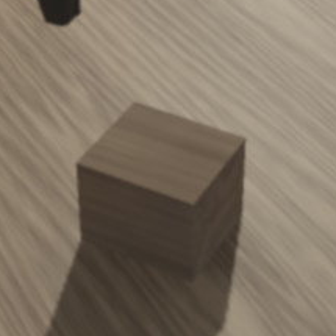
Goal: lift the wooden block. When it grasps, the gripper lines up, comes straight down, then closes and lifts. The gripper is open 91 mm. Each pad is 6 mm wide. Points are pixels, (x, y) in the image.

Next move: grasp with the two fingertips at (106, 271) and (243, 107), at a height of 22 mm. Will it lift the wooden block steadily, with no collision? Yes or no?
Yes
